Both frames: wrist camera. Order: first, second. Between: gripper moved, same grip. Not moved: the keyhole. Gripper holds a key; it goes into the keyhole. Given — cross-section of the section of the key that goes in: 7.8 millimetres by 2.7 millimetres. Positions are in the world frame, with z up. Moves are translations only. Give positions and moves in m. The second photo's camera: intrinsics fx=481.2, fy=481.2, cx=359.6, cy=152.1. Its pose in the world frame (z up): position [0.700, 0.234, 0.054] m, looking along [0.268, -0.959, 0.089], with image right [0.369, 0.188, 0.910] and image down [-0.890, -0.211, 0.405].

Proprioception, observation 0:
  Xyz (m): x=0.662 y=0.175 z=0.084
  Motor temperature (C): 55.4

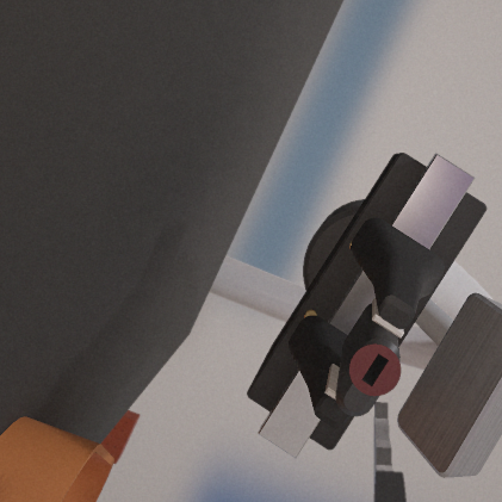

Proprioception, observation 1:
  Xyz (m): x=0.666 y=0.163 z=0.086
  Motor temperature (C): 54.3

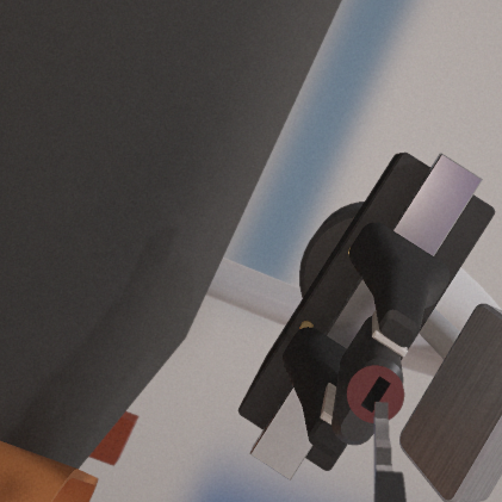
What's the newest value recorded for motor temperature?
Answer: 54.3 C
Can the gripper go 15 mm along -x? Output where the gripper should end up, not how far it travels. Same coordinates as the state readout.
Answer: x=0.651 y=0.163 z=0.086
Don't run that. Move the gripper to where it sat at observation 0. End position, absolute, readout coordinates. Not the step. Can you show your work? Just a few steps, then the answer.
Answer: Now at x=0.666 y=0.163 z=0.086
Move by x=-0.004 y=0.012 z=-0.002
x: 0.666 - 0.004 = 0.662
y: 0.163 + 0.012 = 0.175
z: 0.086 - 0.002 = 0.084
=> x=0.662 y=0.175 z=0.084
